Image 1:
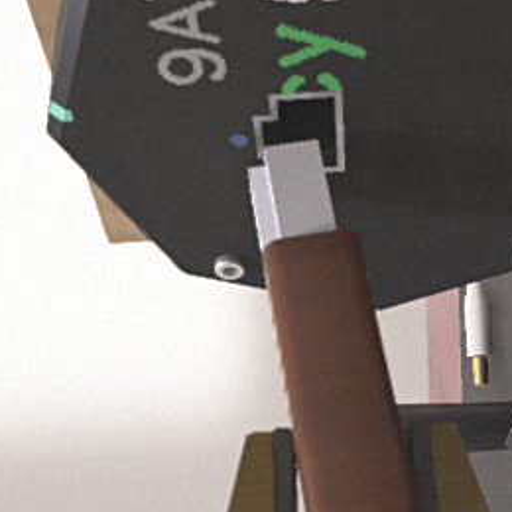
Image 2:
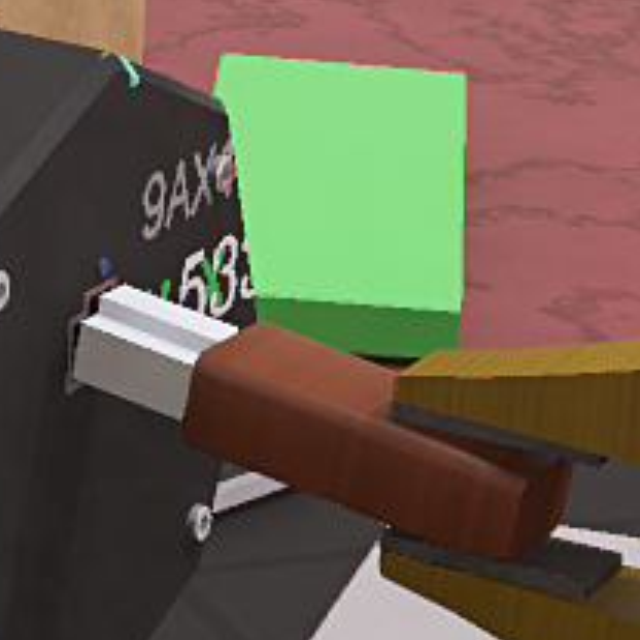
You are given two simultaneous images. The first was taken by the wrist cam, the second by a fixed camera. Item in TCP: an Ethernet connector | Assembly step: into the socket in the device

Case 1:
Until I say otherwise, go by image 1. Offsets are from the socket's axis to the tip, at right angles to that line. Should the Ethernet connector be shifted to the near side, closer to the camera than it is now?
Yes
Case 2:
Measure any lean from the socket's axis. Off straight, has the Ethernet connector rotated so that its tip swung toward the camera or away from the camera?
Toward the camera
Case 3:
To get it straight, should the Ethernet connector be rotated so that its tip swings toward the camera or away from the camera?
Away from the camera
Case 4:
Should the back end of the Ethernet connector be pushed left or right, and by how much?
Left, 7°
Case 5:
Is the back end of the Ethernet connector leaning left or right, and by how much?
Right, 7°
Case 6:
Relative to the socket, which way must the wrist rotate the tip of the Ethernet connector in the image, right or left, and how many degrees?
Right, 7 degrees
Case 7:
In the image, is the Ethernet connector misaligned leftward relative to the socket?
Yes
